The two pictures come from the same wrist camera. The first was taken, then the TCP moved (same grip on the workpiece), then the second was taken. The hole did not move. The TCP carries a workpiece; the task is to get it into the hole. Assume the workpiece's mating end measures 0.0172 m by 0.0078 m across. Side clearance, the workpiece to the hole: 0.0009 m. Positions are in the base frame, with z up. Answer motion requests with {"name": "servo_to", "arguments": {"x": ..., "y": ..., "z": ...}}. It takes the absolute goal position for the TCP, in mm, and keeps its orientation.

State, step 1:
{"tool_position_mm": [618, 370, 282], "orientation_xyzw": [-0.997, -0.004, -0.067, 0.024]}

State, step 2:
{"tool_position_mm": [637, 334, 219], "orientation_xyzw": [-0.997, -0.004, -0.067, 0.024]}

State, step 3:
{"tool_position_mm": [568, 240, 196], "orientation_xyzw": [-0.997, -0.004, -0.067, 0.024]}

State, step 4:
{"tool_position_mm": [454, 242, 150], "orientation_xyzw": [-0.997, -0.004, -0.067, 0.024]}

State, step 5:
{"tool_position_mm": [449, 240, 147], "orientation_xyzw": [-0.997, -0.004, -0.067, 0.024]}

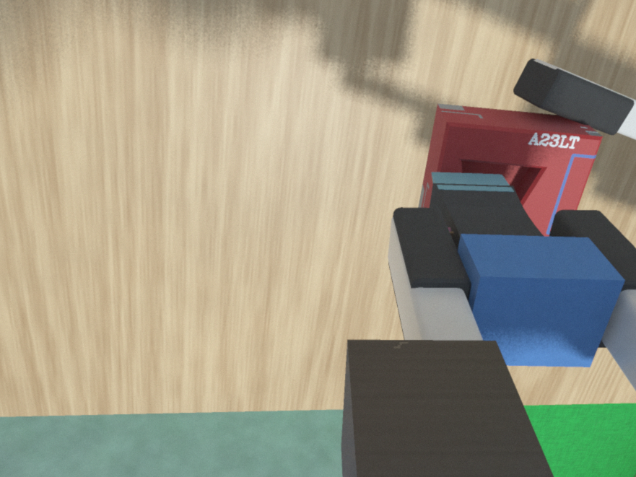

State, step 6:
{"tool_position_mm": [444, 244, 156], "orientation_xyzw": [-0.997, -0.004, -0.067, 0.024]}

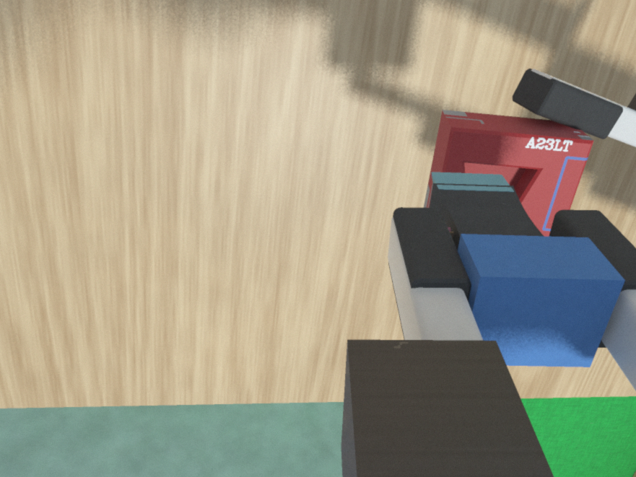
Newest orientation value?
[-0.997, -0.004, -0.067, 0.024]

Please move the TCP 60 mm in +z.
{"name": "servo_to", "arguments": {"x": 444, "y": 244, "z": 216}}
